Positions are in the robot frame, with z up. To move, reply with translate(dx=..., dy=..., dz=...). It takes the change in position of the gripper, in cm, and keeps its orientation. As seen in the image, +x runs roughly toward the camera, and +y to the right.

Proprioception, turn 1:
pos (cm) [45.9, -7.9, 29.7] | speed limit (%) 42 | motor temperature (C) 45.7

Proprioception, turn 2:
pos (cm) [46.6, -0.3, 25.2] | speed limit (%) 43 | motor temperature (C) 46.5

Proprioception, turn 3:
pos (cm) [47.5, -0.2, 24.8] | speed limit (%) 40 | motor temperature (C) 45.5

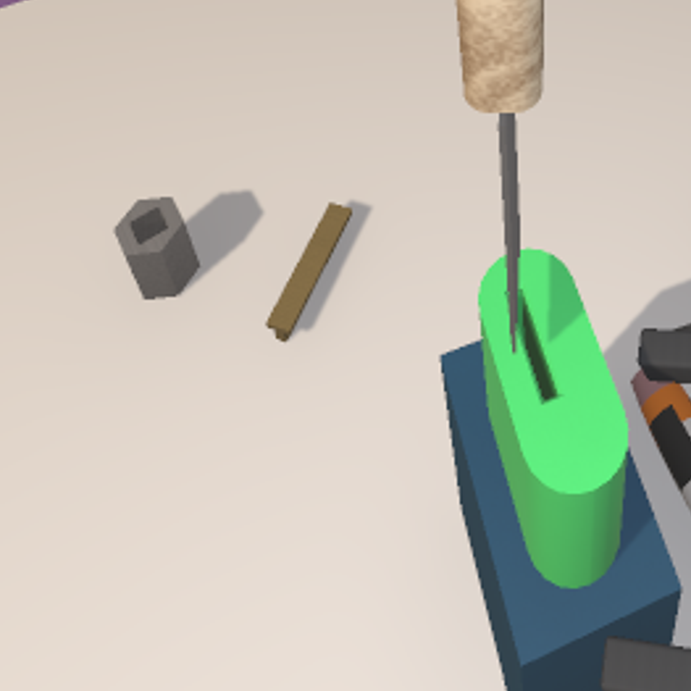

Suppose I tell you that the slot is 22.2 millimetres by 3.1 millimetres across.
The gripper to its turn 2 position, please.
translate(dx=-0.9, dy=-0.1, dz=0.4)
